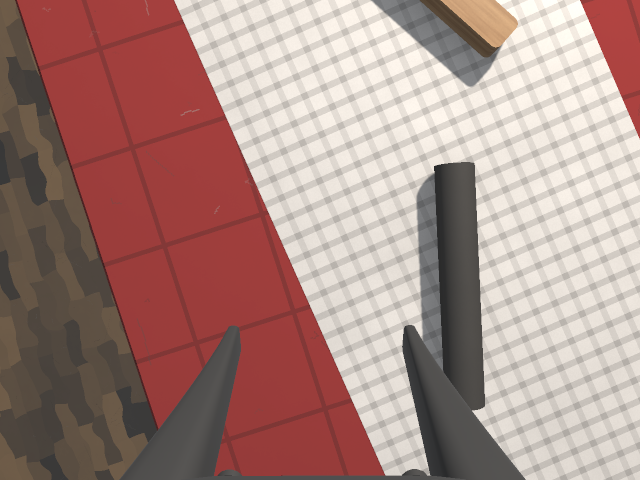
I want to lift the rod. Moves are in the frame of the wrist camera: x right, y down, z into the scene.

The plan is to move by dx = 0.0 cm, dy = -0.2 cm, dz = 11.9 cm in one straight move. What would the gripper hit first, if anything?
Nothing

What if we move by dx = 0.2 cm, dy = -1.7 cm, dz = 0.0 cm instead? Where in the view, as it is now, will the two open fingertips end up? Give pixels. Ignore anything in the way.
(247, 286) and (410, 285)

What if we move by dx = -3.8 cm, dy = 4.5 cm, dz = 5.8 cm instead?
(174, 414) and (294, 414)

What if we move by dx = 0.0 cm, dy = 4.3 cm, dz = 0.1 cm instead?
(240, 468) and (402, 468)

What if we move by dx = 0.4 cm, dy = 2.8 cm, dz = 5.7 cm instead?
(270, 376) and (391, 375)
